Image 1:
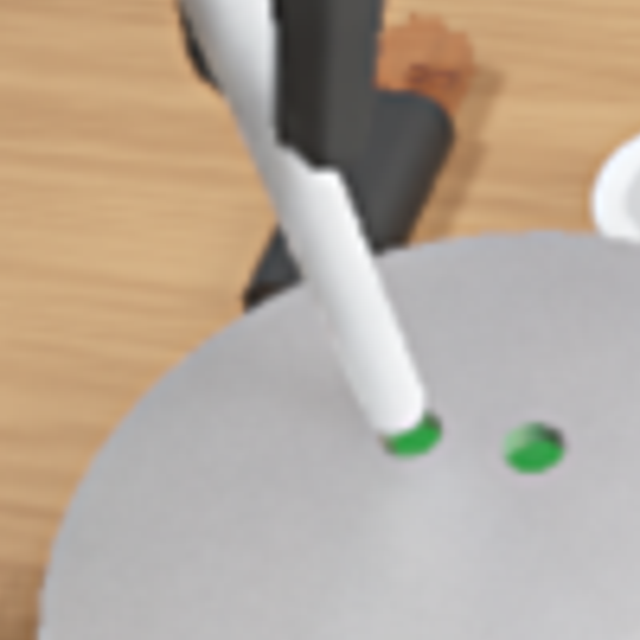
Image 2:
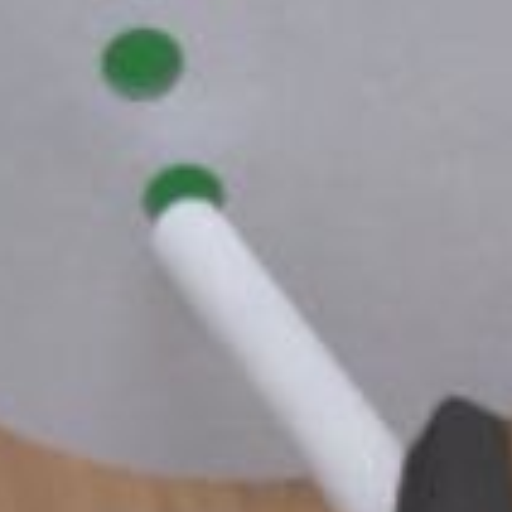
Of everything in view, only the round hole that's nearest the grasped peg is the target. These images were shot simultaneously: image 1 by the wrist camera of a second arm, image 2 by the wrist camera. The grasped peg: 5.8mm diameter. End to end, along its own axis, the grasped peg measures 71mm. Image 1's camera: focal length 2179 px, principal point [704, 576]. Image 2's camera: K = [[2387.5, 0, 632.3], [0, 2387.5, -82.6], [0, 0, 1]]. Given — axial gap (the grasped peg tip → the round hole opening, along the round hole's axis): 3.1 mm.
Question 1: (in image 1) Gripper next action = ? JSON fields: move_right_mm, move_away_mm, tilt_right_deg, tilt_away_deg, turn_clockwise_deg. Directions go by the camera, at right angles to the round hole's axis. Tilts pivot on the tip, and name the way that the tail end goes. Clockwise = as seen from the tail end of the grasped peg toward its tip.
{"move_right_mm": 0.9, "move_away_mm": -0.9, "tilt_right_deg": 4, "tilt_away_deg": 11, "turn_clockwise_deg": 0}
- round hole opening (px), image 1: [410, 433]
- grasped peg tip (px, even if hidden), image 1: [394, 408]
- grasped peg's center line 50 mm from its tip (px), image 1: [262, 90]
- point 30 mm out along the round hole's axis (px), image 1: [355, 209]
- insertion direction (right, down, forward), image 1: [0.05, 0.60, 0.80]
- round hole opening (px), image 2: [183, 199]
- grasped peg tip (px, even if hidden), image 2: [186, 231]
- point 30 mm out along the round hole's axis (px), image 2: [220, 402]
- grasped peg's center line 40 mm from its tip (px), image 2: [362, 470]
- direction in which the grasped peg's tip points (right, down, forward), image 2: [-0.44, -0.28, 0.85]
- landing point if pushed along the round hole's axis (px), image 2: [183, 213]
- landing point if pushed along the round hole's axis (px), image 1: [400, 428]
